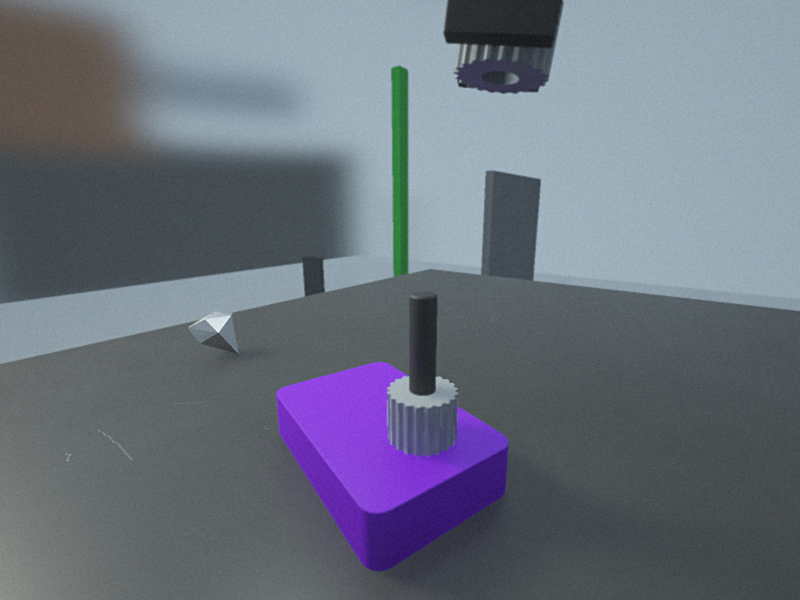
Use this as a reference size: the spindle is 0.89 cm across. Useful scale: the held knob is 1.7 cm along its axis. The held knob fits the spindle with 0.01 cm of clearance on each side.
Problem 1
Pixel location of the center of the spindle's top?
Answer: (423, 293)
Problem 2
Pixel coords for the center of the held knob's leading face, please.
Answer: (499, 78)
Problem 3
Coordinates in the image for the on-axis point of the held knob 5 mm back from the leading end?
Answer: (503, 56)
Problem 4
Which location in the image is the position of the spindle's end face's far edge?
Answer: (424, 291)
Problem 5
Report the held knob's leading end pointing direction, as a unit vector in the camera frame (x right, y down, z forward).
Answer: [-0.13, 0.97, 0.22]
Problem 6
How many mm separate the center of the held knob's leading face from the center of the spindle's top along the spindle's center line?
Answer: 57 mm
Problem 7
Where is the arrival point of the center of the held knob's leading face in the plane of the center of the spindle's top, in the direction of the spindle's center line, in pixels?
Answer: (488, 301)
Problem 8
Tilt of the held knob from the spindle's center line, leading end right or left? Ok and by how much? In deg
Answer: Left, 7.7 deg
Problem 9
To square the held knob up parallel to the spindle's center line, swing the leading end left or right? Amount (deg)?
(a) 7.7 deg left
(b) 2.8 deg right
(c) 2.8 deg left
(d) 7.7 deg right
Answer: d
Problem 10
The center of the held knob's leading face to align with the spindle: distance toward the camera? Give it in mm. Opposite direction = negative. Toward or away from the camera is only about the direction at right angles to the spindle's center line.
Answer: -7
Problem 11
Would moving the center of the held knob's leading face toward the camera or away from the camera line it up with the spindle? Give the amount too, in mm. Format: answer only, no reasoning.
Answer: Away, 7 mm
